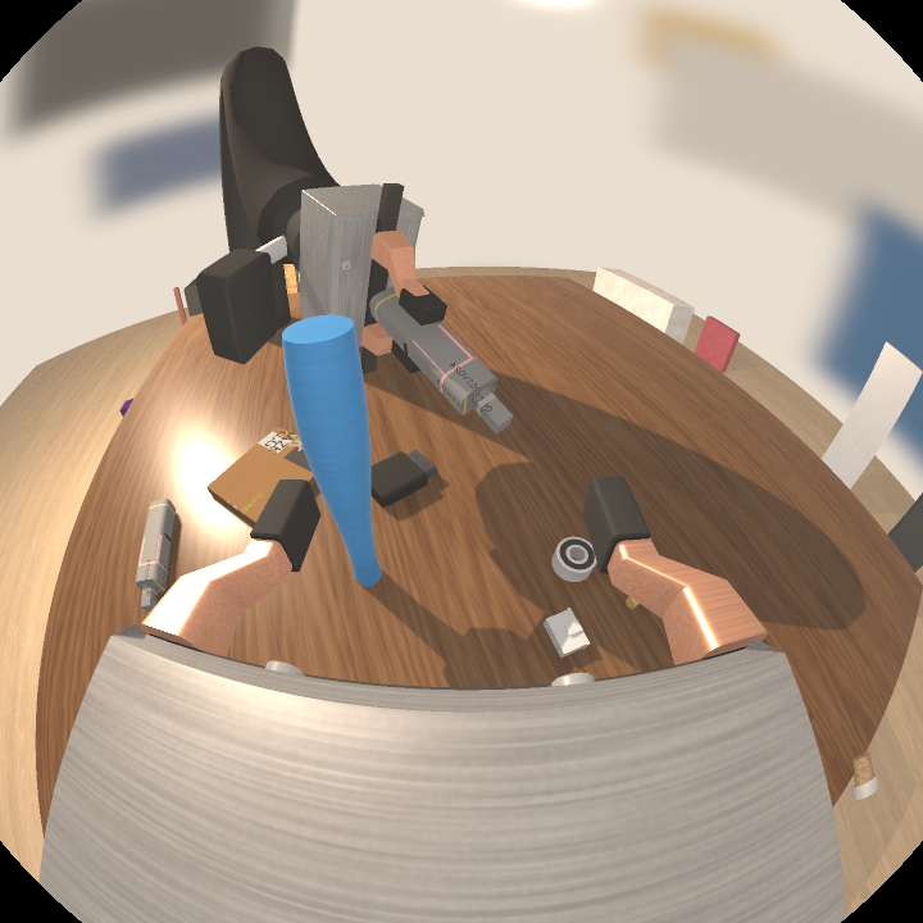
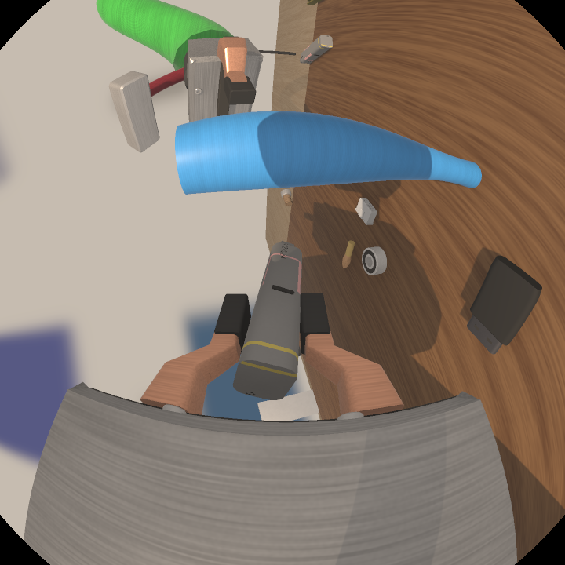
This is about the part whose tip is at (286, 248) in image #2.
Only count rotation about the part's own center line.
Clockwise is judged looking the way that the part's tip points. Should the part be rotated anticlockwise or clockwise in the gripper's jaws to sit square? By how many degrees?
anticlockwise, 18 degrees

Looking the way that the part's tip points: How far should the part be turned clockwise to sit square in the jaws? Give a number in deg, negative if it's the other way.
-18
